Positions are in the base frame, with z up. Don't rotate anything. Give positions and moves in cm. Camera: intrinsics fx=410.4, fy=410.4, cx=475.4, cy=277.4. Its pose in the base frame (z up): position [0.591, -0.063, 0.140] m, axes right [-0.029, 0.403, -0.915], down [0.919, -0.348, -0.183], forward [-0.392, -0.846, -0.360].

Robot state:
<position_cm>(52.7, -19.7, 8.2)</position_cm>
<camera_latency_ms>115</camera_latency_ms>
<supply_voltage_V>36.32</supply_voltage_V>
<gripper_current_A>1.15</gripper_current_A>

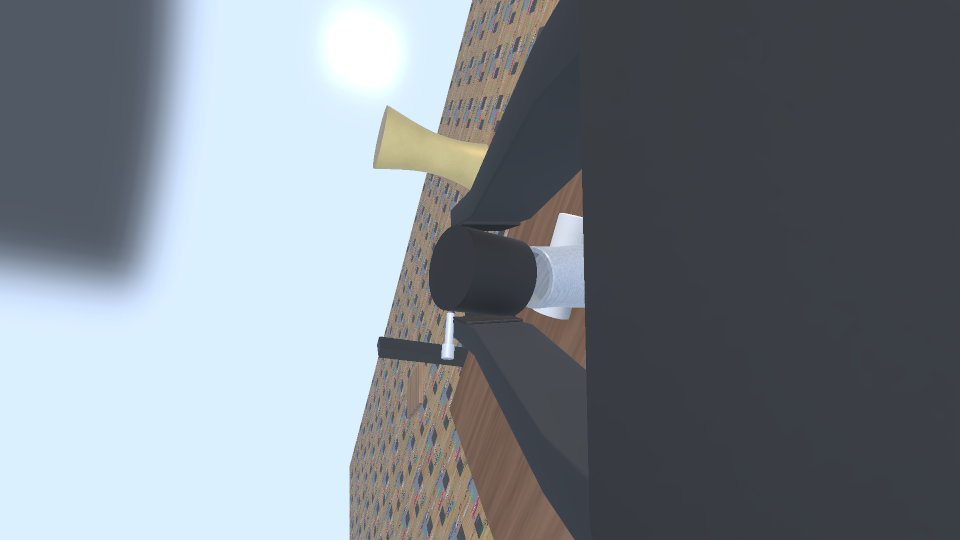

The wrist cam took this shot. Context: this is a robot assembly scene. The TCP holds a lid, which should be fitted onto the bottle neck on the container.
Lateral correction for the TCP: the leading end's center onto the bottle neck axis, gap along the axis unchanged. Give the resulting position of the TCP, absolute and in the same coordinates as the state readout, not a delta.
(52.8, -19.5, 8.1)
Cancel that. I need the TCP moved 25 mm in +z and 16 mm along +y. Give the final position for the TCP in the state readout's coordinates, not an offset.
(52.7, -18.1, 10.7)
